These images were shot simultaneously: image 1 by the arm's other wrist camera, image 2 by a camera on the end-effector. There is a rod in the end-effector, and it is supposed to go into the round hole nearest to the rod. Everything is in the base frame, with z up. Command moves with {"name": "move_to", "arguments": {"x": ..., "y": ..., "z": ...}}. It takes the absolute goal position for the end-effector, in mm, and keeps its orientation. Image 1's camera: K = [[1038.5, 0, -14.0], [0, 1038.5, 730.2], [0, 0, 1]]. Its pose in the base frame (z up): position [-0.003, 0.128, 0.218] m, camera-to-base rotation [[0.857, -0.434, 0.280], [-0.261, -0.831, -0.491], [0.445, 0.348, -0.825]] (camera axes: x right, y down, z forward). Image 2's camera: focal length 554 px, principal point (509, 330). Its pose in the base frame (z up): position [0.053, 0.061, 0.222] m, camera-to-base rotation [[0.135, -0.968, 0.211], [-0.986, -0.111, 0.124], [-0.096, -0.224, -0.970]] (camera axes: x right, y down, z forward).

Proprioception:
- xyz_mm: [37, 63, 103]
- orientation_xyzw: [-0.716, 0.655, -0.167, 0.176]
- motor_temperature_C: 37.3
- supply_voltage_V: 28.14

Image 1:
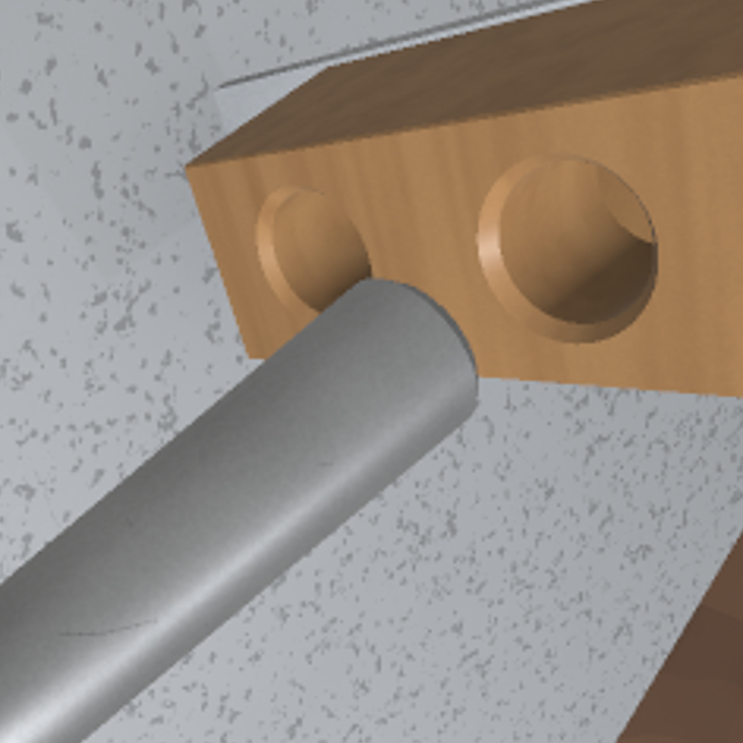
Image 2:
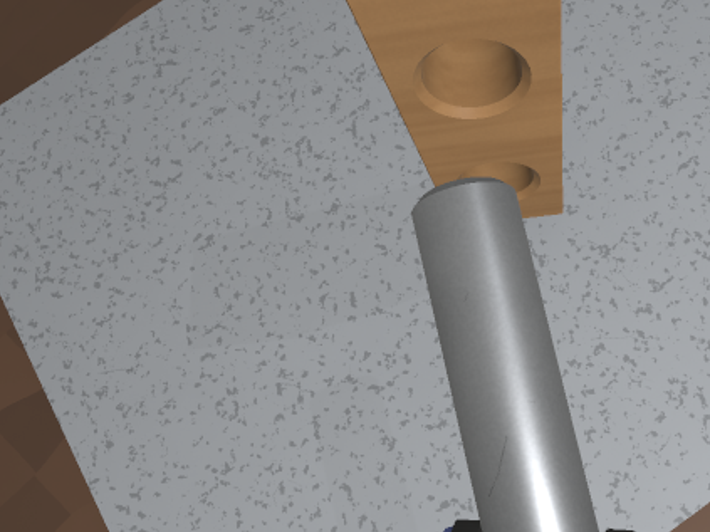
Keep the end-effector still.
{"name": "move_to", "arguments": {"x": 37, "y": 63, "z": 103}}
